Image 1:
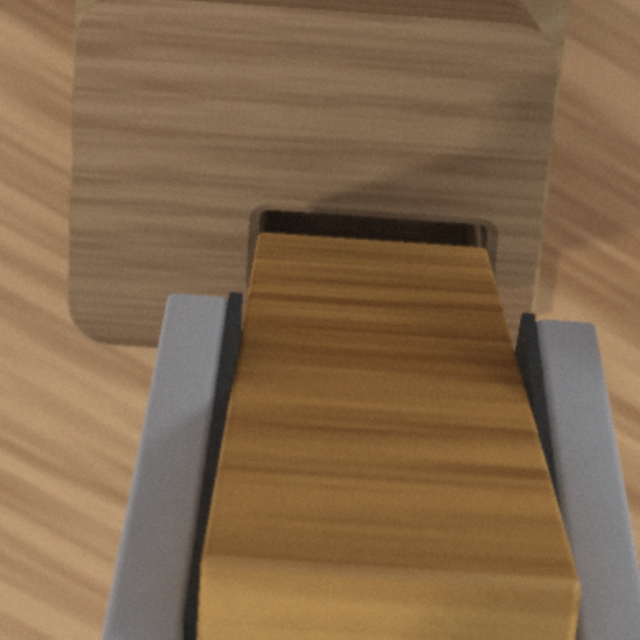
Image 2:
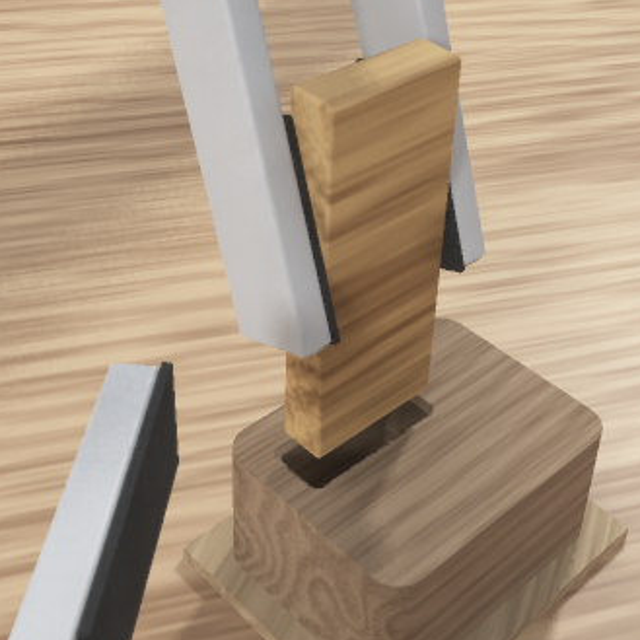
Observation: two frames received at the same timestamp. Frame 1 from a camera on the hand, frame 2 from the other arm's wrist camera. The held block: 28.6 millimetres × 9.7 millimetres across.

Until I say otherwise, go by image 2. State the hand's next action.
It's lined up and straight, so push it straight in.
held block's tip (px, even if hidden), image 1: (369, 274)
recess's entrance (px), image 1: (371, 259)
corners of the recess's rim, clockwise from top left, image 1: (259, 212), (489, 228), (481, 305), (254, 289)
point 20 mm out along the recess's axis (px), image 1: (374, 322)
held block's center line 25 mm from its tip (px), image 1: (374, 361)
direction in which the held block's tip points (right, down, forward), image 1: [0.01, -0.22, 0.98]
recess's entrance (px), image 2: (356, 430)
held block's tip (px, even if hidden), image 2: (358, 410)
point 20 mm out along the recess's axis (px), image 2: (361, 349)
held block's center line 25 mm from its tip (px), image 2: (364, 305)
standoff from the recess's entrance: 4.9 mm
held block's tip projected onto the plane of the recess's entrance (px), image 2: (356, 429)
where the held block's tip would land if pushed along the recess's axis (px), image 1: (369, 260)
